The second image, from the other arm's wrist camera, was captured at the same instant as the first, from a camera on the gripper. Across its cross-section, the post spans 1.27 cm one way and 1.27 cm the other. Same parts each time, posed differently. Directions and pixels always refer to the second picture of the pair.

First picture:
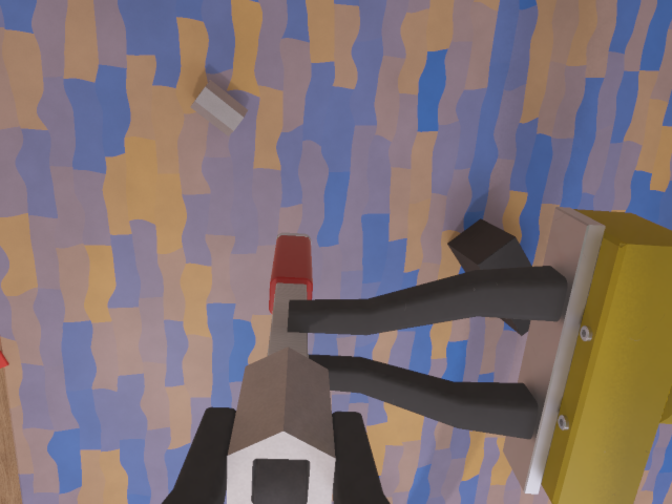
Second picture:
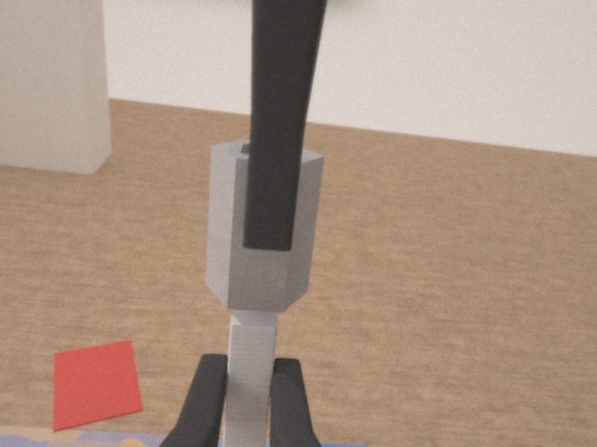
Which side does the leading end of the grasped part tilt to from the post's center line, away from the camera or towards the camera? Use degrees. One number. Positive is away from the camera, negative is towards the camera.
-0.1
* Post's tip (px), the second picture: (254, 313)
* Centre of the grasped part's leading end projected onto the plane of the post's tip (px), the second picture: (254, 313)
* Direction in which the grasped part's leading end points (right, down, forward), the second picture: [-0.10, 0.94, 0.33]

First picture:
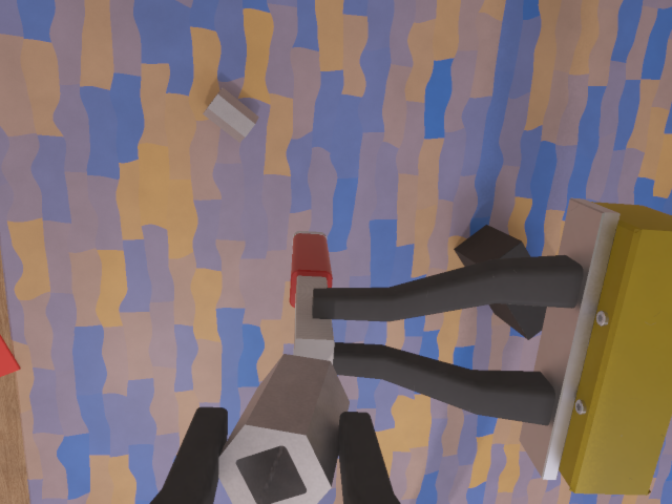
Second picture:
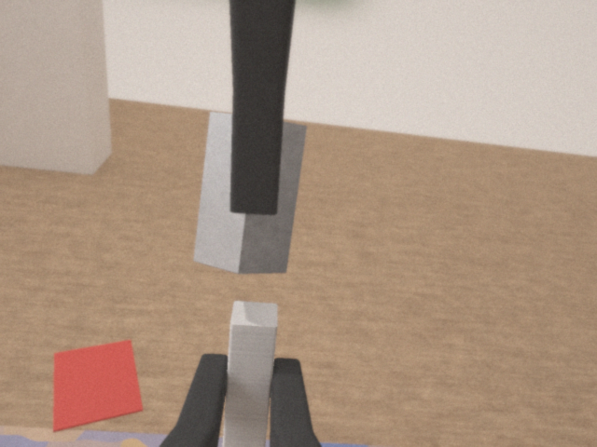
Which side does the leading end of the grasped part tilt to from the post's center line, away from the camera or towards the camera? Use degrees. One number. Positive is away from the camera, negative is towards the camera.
-11.4
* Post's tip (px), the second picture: (254, 313)
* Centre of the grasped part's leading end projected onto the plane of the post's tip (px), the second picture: (239, 307)
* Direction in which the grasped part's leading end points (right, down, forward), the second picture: [-0.14, 0.98, 0.14]
